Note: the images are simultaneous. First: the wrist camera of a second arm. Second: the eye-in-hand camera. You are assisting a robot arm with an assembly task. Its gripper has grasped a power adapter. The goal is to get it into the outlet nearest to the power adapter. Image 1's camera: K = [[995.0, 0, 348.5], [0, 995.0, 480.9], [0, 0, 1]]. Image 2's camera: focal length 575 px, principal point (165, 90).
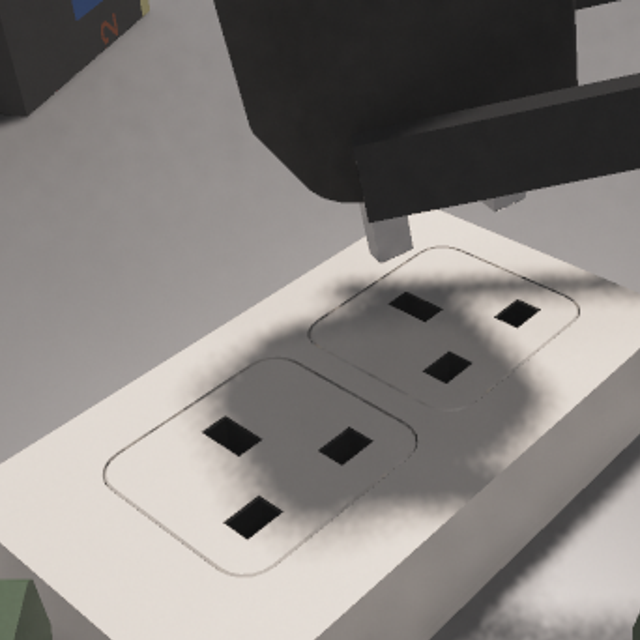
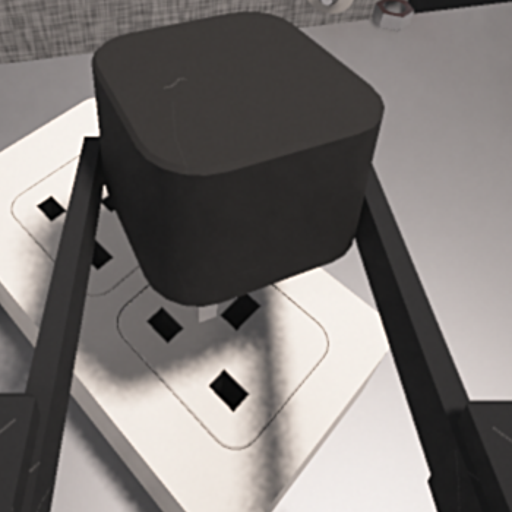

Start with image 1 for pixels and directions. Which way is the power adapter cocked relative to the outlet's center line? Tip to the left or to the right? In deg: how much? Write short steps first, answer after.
Tip at (422, 204)
30 mm back along its center line: (394, 35)
If it were straight, that would be at (425, 30)
The difference has a component of 30.5 px to the left
At about 6.46 px/mm, that's 30.5 / 6.46 = 4.7 mm
Its upper end leans asin(4.7 / 30) = 9° that way, so its tip points to the right
So: Right, 9 deg
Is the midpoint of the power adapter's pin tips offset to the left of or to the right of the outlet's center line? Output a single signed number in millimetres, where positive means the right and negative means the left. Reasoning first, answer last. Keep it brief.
Tip at (422, 204), outlet at (444, 320)
Gap along the axis ≈ 26.6 mm
Pushed straight in, it lands at (420, 327)
Its miss has a component of 24.4 px to the left
Scale that way ≈ 5.12 px/mm
Offset = 24.4 / 5.12 = 4.8 mm
So: -4.8
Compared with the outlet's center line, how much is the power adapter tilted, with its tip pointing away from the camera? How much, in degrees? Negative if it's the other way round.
2
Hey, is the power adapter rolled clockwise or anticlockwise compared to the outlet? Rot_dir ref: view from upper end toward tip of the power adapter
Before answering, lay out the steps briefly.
Across its tip, its midline runs from (351, 236) to (491, 174)
Matched to the outlet, that would run from (369, 247) to (471, 165)
So it's rolled about 22° clockwise
So: Clockwise
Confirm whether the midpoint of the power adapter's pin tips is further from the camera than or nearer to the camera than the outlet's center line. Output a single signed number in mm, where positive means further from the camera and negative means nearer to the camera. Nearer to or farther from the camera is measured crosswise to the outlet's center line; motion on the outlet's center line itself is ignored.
-2.4
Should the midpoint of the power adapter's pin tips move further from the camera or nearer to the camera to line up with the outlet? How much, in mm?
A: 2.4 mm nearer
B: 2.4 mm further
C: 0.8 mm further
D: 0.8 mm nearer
B
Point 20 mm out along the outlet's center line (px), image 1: (448, 230)
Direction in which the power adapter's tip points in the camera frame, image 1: [0.20, 0.68, 0.71]
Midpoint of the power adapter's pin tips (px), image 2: (219, 256)
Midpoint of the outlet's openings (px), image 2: (221, 329)
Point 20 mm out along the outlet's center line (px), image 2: (226, 291)
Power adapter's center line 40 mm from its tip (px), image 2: (225, 117)
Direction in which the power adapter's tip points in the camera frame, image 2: [0.02, 0.83, 0.56]
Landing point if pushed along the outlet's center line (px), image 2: (213, 310)
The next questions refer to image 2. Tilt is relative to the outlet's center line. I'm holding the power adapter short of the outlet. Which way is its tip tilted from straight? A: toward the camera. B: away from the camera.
A
